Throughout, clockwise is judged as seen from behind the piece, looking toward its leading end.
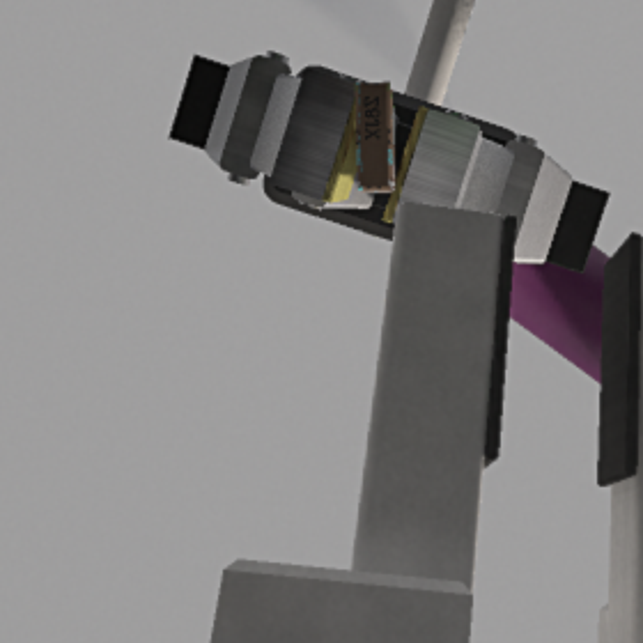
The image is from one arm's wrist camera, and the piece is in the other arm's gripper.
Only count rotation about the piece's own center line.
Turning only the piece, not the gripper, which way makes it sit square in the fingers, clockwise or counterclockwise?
Counterclockwise
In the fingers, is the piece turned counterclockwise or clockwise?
Clockwise
